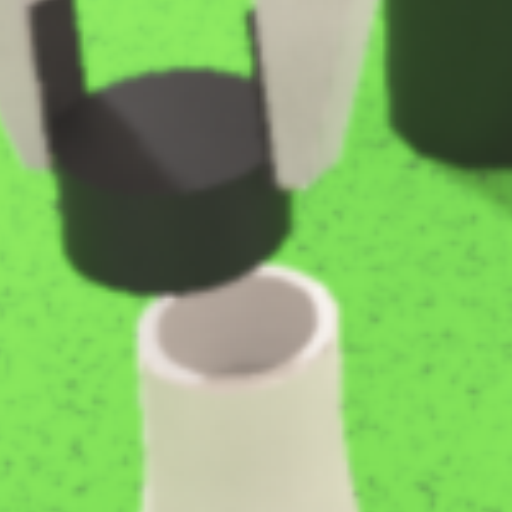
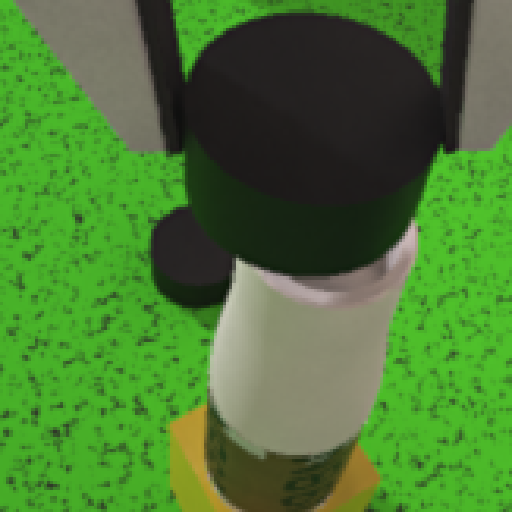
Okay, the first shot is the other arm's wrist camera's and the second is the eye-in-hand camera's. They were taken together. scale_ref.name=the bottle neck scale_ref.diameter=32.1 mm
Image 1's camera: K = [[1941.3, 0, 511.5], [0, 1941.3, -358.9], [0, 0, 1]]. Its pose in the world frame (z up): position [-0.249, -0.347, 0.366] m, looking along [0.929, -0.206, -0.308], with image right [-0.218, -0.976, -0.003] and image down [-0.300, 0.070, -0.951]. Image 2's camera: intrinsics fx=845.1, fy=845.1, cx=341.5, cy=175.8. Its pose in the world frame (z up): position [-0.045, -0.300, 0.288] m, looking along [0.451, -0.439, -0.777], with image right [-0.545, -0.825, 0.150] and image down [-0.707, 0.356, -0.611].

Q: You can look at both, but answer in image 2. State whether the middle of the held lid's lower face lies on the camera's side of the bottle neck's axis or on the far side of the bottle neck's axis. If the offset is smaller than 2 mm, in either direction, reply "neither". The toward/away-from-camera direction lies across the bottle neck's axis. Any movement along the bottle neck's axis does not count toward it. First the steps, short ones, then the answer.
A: Image 2: lower end at [303, 178], bottle neck at [330, 227]
Image 1: lower end at [178, 226], bottle neck at [238, 323]
Let g be the gap along the axis, d the offset away from image 2's camera, and s the offset to the right in image 2
s ≈ -6.1 mm
In image 2 it looks 6.4 mm out along the axis: 0.58 g + 0.81 d + 0.03 s = 6.4
In image 1 it looks 15.2 mm out along the axis: 0.8 g + 0.46 d - 0.38 s = 15.2
Solving: g = 19.4 mm, d = -5.8 mm
So: camera's side
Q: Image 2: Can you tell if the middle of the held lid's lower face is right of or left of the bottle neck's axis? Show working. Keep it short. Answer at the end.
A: Lower end at [303, 178], bottle neck at [330, 227]
Gap along the axis ≈ 19.4 mm
Pushed straight on, it lands at [290, 246]
Its miss has a component of 35.0 px left
Scale that way ≈ 5.71 px/mm
Offset = 35.0 / 5.71 = 6.1 mm
So: left
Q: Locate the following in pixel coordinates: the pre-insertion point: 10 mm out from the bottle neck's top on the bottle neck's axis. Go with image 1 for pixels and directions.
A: [235, 270]
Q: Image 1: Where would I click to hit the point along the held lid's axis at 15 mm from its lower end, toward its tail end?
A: [172, 143]
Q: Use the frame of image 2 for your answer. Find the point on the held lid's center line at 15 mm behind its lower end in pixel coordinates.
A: [314, 113]
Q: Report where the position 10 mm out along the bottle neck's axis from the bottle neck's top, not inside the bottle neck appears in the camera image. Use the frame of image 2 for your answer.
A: [338, 194]
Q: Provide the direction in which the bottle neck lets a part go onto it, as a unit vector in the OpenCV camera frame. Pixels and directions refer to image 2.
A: [-0.15, 0.61, 0.78]
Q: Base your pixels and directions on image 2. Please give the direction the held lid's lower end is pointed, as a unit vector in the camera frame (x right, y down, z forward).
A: [-0.14, 0.61, 0.78]
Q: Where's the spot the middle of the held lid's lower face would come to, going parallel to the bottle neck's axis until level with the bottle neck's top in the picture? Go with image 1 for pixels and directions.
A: [185, 330]
